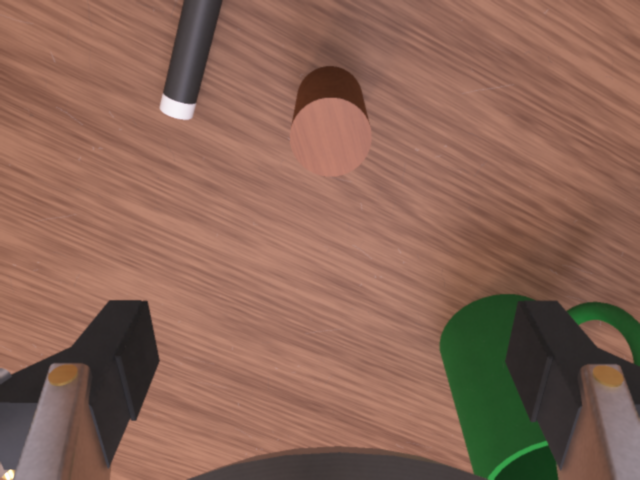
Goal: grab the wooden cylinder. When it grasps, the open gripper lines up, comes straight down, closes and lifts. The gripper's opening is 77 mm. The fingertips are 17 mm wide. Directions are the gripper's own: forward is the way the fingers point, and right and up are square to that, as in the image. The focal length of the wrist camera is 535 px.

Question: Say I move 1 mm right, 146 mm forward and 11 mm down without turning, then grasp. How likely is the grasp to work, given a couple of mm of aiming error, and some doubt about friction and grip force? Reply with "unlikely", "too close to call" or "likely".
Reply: too close to call
